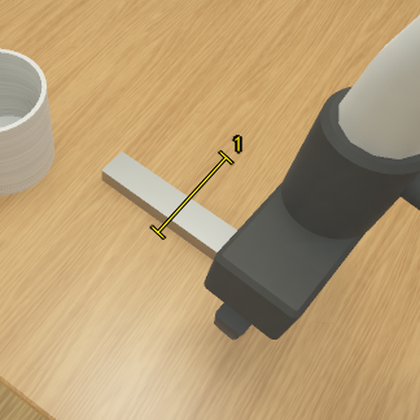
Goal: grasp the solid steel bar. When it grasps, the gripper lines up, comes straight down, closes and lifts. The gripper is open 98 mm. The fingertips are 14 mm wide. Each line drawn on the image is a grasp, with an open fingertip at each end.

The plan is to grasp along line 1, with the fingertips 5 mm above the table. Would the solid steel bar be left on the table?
No.
